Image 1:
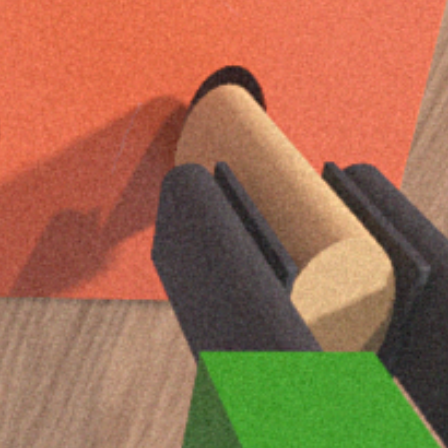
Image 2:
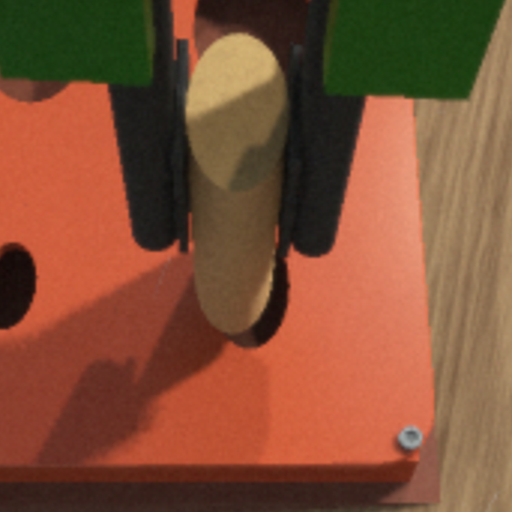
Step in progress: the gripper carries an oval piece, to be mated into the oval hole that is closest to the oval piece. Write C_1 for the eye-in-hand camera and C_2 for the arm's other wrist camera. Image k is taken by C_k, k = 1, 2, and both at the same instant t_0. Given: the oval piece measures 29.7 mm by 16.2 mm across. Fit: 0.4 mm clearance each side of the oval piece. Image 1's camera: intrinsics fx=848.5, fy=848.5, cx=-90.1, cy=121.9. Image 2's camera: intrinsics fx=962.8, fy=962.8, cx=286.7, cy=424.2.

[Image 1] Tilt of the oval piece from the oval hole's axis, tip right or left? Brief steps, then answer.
Tip at (216, 153)
50 mm back along its center line: (329, 319)
If it were straight, that would be at (314, 305)
The difference has a component of 17.9 px right
At about 7.11 px/mm, that's 17.9 / 7.11 = 2.5 mm
Its back end leans asin(2.5 / 50) = 3° that way, so its tip points left
So: left

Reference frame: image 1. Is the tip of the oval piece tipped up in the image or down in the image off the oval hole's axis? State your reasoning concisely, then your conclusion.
Tip at (216, 153)
50 mm back along its center line: (329, 319)
If it were straight, that would be at (314, 305)
The difference has a component of 13.9 px down in the image
At about 5.9 px/mm, that's 13.9 / 5.9 = 2.4 mm
Its back end leans asin(2.4 / 50) = 3° that way, so its tip points up in the image
So: up

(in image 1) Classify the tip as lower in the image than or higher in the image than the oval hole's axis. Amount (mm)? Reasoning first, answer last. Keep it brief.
Tip at (216, 153), oval hole at (223, 135)
Gap along the axis ≈ 7.6 mm
Pushed straight in, it lands at (206, 137)
Its miss has a component of 2.4 px down in the image
Scale that way ≈ 4.49 px/mm
Offset = 2.4 / 4.49 = 0.5 mm
So: 0.5 mm lower
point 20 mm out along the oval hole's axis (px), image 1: (254, 180)
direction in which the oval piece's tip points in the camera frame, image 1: [0.00, -0.44, 0.90]
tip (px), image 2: (233, 268)
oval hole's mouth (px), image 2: (250, 285)
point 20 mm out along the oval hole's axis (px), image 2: (248, 232)
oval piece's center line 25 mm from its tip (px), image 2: (235, 201)
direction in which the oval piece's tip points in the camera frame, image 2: [-0.07, 0.33, 0.94]
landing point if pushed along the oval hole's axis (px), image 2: (234, 287)
